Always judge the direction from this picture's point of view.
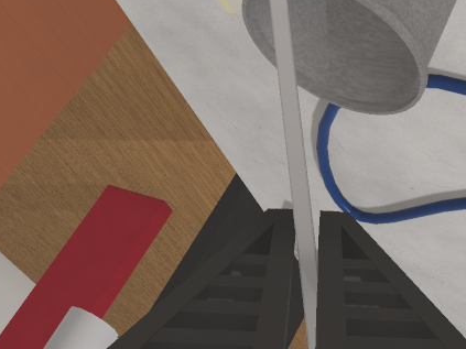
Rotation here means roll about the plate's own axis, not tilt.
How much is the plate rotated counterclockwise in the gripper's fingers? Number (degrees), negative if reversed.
10

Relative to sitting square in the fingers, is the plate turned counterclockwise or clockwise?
counterclockwise
